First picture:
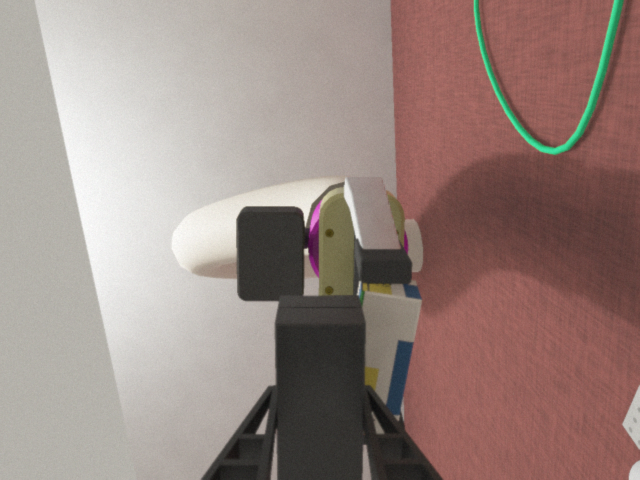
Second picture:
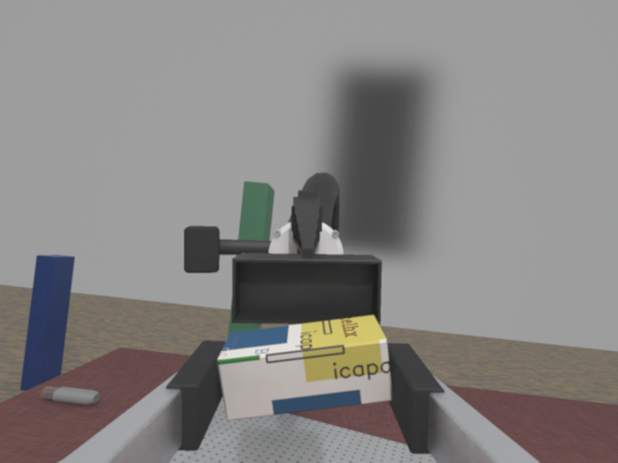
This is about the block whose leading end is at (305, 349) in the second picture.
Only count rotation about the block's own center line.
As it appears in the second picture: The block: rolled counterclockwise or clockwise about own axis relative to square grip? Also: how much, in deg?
counterclockwise, 8 deg
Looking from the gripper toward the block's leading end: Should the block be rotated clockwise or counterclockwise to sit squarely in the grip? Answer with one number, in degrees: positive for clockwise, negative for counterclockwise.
8
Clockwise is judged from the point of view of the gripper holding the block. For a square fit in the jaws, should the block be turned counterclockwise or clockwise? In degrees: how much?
clockwise, 8 deg
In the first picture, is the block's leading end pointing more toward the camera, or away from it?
toward
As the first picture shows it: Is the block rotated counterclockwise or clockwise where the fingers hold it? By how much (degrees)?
clockwise, 8 deg
